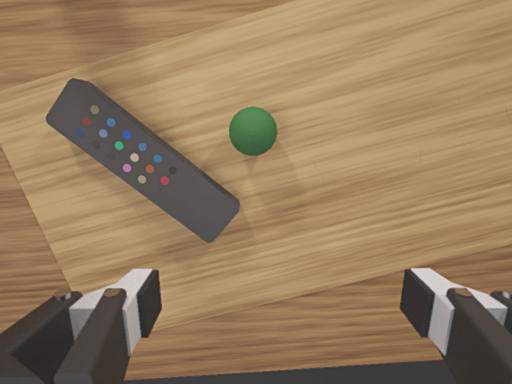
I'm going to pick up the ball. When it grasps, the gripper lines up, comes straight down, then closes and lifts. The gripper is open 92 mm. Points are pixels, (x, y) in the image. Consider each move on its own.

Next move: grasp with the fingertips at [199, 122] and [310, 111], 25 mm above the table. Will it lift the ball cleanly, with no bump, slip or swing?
Yes

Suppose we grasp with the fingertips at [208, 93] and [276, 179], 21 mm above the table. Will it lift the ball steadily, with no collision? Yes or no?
Yes

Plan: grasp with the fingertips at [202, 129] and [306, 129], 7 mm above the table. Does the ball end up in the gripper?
Yes.
